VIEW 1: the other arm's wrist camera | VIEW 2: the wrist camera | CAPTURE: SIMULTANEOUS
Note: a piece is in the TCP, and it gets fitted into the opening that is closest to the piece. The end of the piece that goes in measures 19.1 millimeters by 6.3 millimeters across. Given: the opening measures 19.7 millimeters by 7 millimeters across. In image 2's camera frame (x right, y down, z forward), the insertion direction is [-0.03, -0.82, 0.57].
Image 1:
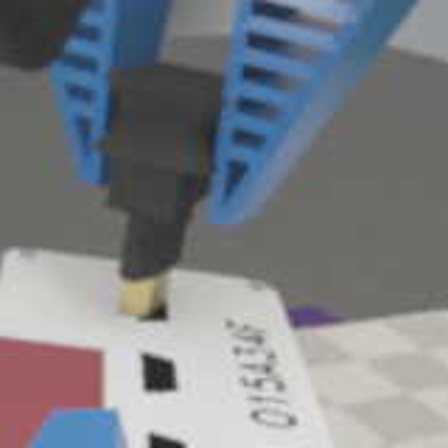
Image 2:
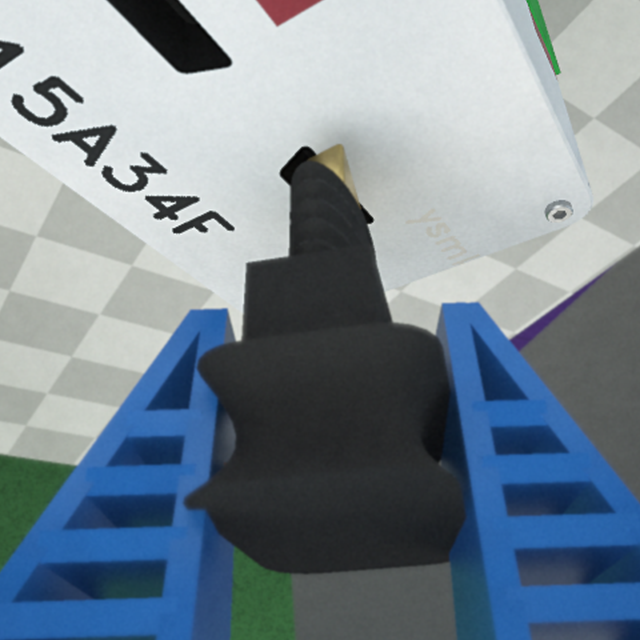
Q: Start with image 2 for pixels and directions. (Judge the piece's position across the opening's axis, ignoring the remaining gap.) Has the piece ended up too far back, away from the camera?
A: No
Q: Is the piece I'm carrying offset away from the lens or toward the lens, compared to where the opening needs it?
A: It's offset toward the lens.
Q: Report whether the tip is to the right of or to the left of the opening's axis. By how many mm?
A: 2 mm right
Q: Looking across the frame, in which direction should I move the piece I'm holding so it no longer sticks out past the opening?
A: To the left.
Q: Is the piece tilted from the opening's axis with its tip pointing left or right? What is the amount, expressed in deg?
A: 0.2° left
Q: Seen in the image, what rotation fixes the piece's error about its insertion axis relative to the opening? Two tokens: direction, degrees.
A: anticlockwise 19.9
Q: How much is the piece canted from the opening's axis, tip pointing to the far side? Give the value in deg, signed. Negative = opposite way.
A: -0.4
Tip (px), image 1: (143,305)
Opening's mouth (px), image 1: (152,307)
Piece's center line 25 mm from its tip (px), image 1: (162,196)
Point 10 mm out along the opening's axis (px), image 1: (159,264)
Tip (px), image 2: (335,189)
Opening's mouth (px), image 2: (324,194)
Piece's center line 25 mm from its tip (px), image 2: (339,331)
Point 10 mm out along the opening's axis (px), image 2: (325,245)
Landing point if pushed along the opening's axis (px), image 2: (335,188)
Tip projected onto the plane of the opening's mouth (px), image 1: (143,306)
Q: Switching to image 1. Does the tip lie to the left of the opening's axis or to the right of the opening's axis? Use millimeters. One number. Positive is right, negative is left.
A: -2
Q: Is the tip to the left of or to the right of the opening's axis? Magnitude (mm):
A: 2 mm left
